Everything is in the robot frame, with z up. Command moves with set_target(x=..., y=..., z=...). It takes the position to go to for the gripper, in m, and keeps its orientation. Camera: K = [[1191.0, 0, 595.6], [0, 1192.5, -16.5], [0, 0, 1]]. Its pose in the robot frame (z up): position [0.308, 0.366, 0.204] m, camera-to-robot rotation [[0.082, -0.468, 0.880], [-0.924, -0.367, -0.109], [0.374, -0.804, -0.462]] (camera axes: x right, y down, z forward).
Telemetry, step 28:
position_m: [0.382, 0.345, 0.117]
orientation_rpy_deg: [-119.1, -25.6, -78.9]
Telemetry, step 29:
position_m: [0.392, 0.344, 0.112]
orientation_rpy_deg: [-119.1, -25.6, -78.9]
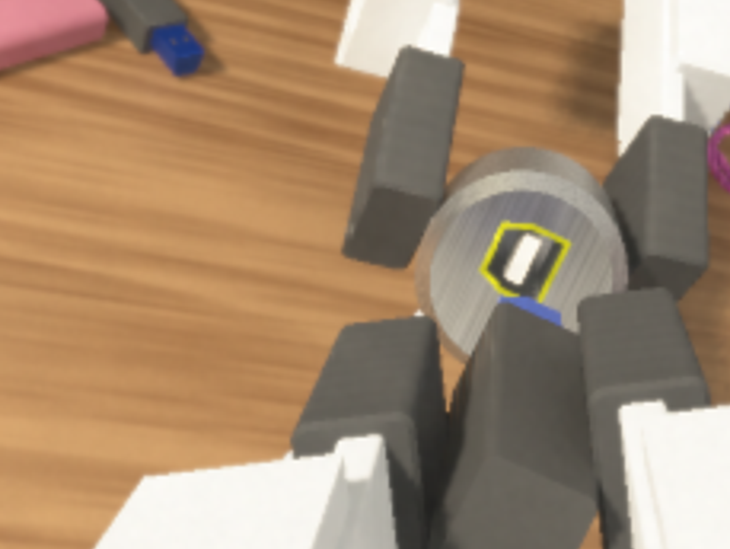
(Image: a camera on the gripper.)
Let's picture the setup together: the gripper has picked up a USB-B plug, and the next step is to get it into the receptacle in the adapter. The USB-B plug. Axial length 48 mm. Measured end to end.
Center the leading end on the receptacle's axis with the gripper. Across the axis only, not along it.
set_target(x=0.393, y=0.345, z=0.115)
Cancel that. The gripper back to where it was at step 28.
set_target(x=0.382, y=0.345, z=0.117)
